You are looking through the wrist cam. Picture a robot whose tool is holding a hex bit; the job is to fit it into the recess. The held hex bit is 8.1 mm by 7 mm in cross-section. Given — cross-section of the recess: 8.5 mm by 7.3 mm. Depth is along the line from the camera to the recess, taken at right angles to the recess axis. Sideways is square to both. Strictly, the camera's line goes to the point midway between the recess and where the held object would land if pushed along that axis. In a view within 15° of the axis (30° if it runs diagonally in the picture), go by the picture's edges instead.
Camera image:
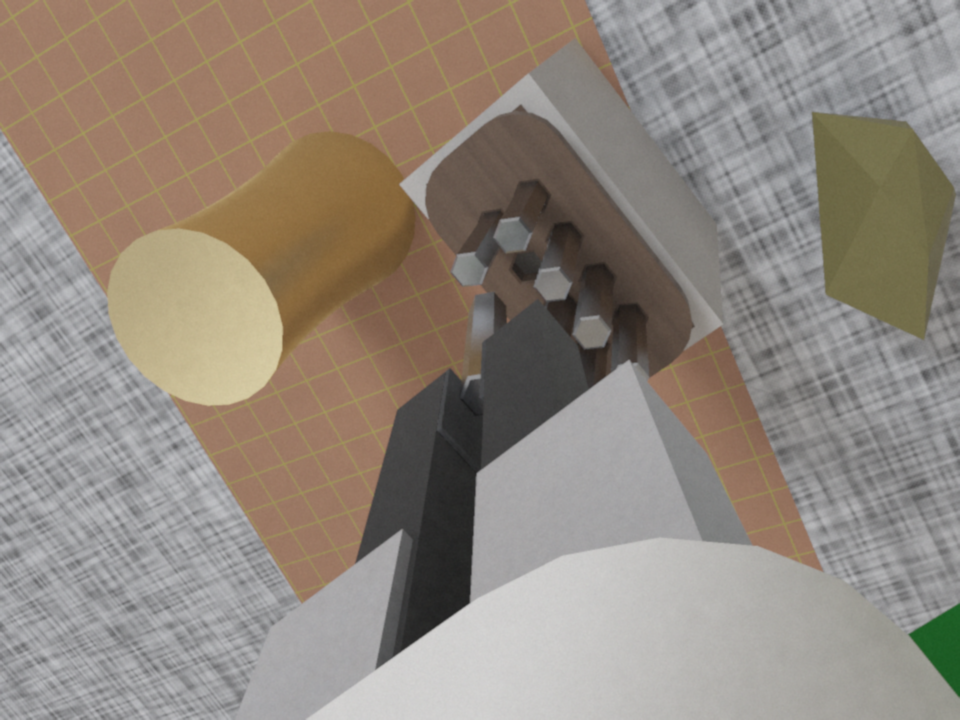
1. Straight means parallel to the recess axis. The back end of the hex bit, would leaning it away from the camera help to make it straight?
Yes

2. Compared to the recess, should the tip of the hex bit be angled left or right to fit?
Right.

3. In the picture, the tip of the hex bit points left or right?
left

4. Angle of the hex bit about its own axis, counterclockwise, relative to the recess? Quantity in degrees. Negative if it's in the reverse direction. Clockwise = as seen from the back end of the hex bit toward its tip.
0

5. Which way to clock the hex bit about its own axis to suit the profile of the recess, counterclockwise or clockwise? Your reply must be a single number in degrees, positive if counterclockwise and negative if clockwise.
0

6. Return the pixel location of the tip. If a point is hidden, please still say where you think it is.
[487, 308]

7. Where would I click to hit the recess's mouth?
[527, 267]

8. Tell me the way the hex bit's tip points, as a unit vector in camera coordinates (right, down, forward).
[0.02, -0.33, 0.94]

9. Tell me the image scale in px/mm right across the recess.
4.0

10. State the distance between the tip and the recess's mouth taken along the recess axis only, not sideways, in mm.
38.2

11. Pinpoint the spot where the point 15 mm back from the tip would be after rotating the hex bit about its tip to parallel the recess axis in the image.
[476, 331]

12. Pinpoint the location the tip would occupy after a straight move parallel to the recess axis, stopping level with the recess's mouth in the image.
[508, 261]
